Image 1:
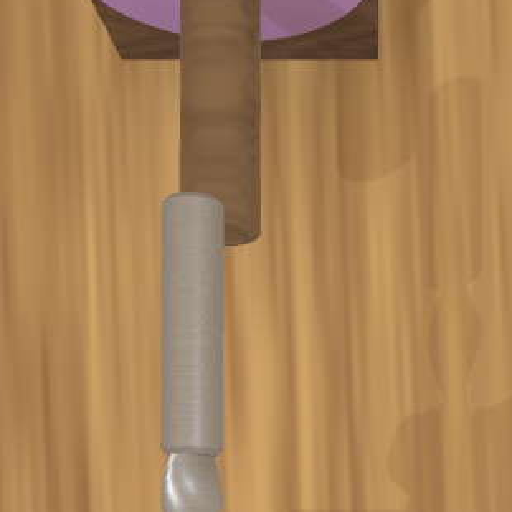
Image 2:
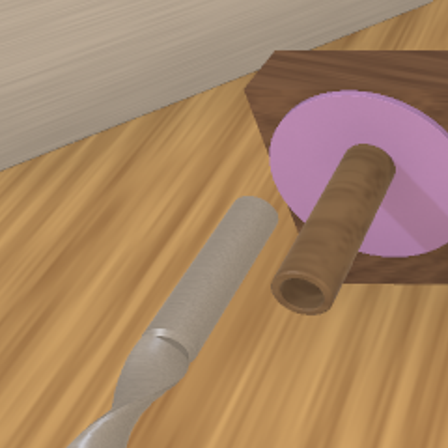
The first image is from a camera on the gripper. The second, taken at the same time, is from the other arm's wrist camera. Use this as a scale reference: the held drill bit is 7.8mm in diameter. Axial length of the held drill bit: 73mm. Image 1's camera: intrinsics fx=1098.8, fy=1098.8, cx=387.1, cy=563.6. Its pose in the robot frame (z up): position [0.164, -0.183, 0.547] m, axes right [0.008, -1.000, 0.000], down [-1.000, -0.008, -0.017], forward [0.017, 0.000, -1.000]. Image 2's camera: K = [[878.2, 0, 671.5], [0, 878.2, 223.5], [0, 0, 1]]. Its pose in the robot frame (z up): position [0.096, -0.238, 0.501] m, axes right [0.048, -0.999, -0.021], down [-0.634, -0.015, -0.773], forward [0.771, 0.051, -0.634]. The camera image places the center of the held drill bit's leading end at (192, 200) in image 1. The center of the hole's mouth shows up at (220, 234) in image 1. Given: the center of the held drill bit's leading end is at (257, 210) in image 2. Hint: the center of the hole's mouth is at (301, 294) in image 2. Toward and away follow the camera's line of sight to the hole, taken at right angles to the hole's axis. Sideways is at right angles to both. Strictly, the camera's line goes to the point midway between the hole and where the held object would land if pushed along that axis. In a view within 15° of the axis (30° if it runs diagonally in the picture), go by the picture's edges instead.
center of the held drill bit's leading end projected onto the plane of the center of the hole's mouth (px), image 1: (192, 177)
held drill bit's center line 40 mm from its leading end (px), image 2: (141, 388)
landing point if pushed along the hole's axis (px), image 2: (264, 200)

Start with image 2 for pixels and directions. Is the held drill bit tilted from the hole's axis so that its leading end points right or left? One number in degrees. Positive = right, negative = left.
0
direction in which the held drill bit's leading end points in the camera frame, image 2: [0.04, -0.63, 0.77]
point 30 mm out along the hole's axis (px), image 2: (236, 419)
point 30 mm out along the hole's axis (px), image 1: (219, 435)

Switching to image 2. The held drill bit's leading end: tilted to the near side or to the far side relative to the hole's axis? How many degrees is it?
0°

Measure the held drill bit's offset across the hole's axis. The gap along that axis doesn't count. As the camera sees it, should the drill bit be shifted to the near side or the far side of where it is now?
the far side

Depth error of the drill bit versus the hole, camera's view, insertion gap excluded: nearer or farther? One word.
nearer
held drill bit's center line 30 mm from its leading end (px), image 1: (192, 433)
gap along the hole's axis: 3 mm

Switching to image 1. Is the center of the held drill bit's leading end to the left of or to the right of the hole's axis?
left
